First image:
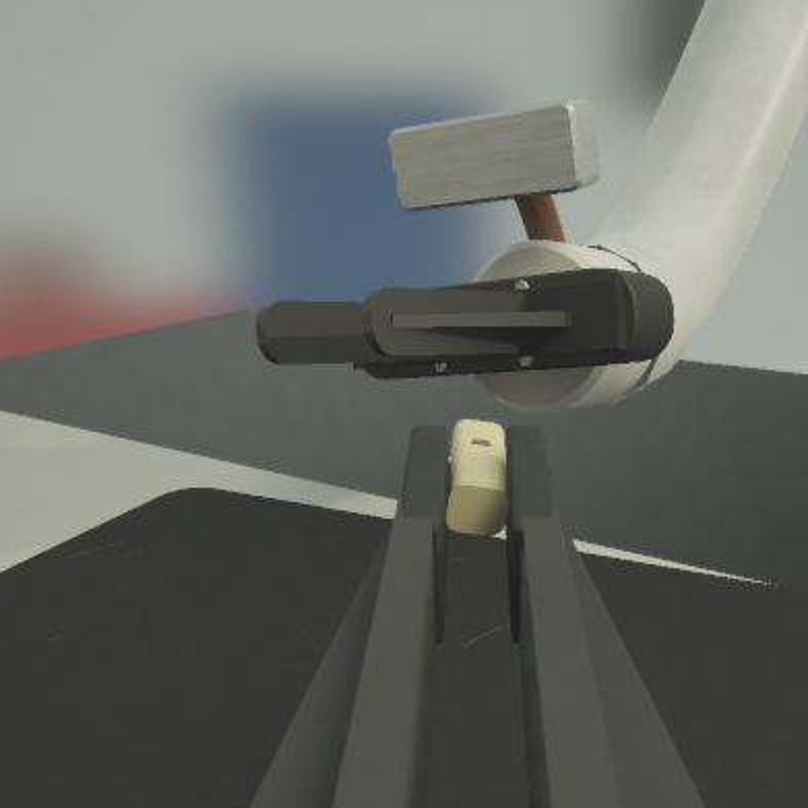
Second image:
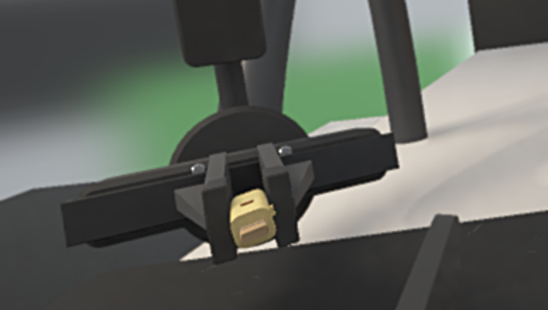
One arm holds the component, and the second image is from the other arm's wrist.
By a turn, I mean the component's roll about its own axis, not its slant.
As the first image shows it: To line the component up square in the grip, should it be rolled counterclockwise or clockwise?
Counterclockwise
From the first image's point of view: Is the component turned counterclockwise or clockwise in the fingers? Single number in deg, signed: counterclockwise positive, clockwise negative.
-8
